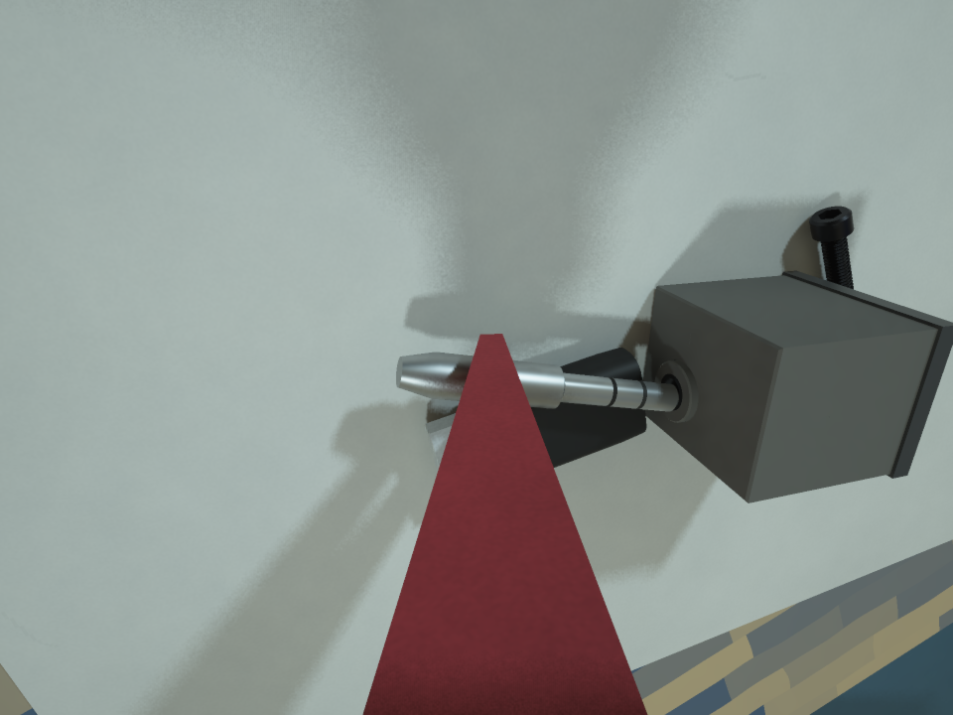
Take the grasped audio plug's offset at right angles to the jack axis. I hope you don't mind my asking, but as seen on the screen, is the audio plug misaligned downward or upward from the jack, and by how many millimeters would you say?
Downward, 1 mm
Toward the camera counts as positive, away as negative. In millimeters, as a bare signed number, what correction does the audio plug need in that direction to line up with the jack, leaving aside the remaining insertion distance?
-3
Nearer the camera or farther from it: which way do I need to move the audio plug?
Farther from it.
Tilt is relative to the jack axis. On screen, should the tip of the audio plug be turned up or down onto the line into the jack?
up
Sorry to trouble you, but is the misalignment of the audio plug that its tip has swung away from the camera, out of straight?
Yes
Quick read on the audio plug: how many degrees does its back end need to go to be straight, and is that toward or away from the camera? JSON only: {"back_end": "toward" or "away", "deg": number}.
{"back_end": "away", "deg": 3.4}
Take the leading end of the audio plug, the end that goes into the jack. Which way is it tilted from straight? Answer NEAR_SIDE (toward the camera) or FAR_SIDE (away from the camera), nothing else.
FAR_SIDE
